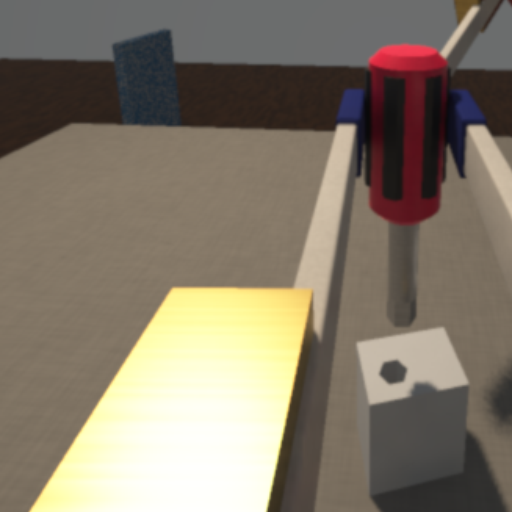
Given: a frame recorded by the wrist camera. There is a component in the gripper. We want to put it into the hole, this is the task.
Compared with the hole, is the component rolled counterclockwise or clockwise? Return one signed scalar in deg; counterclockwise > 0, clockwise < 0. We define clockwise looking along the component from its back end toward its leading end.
-13

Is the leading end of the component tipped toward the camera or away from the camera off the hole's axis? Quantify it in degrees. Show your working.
Leading end at (401, 318)
50 mm back along its center line: (405, 178)
If it were straight, that would be at (404, 178)
The difference has a component of 0.4 px toward the camera
At about 1.58 px/mm, that's 0.4 / 1.58 = 0.3 mm
Its back end leans asin(0.3 / 50) = 0° that way
So: 0°

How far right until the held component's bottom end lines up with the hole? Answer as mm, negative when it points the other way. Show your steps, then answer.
Leading end at (401, 318), hole at (393, 371)
Gap along the axis ≈ 21.6 mm
Pushed straight in, it lands at (400, 372)
Its miss has a component of 6.9 px right
Scale that way ≈ 2.97 px/mm
Offset = 6.9 / 2.97 = 2.3 mm
So: -2.3

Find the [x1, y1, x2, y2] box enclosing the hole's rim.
[379, 359, 407, 384]

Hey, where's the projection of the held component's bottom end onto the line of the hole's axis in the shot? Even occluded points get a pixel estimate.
(394, 318)
